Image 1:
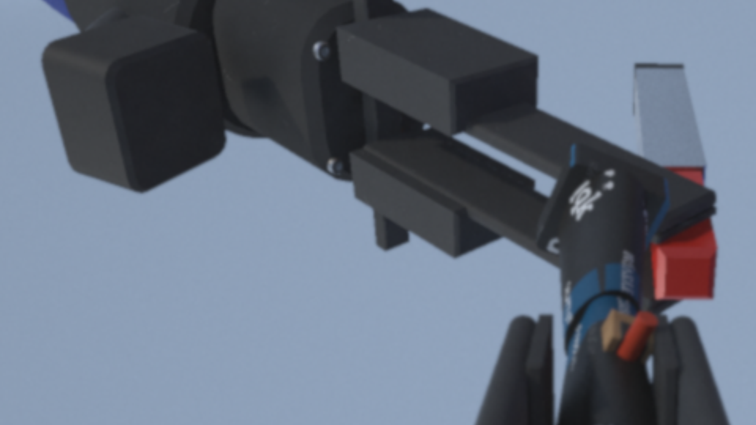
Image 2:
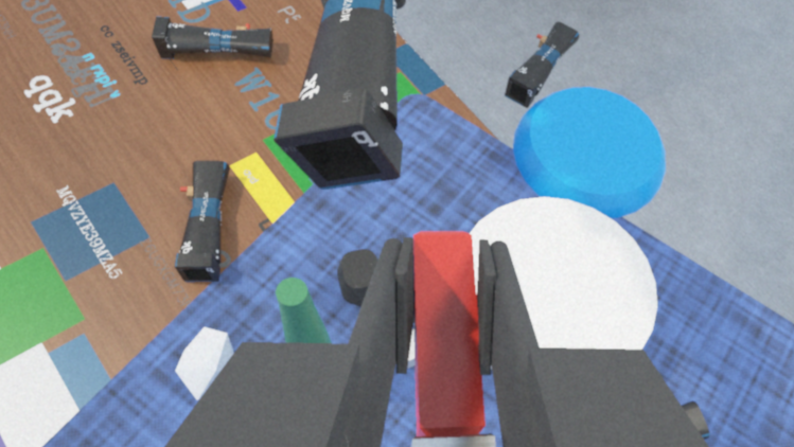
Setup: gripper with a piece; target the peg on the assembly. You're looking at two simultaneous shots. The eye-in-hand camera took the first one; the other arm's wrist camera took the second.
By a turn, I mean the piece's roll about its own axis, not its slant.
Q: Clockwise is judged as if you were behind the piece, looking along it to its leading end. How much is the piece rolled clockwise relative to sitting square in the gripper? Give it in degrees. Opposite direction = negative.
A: 23
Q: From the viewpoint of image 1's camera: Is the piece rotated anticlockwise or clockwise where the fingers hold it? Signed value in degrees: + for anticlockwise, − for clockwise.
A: -23
